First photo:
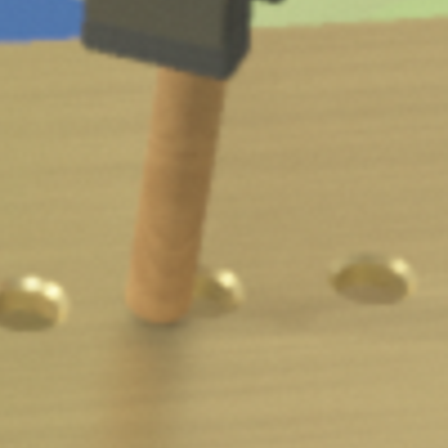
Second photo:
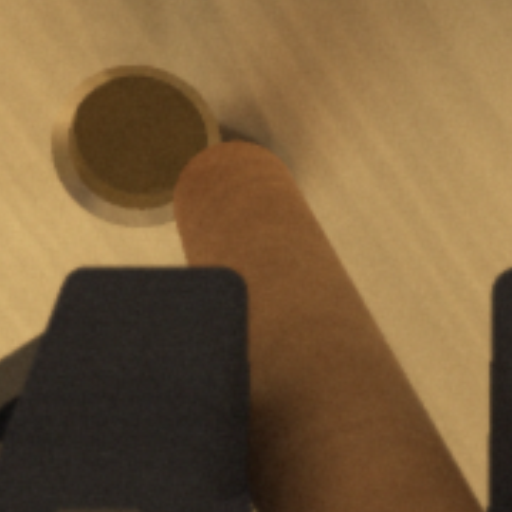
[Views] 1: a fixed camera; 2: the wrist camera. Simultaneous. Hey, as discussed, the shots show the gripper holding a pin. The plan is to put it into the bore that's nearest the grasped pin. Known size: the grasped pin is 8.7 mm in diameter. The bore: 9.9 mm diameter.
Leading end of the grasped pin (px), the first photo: (158, 297)
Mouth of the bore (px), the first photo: (199, 291)
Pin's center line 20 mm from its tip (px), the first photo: (175, 188)
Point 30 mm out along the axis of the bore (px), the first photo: (216, 100)
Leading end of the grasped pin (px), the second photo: (235, 202)
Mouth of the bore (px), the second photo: (136, 147)
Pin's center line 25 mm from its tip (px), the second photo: (273, 294)
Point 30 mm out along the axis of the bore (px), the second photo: (78, 298)
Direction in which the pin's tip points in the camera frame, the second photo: [-0.15, -0.18, 0.97]
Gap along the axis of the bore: 2.6 mm
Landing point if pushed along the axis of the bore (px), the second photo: (237, 191)
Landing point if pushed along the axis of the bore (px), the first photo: (157, 313)
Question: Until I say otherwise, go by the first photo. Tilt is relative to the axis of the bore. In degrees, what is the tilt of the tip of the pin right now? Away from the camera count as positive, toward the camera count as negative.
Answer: +10°
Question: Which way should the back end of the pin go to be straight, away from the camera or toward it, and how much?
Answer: Away from the camera, 10 degrees.
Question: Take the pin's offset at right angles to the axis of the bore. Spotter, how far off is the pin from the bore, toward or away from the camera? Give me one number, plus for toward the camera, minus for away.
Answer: +5.8 mm
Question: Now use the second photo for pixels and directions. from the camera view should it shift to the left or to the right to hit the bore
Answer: to the left
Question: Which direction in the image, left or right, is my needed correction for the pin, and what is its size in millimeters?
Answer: Left, 7.7 mm
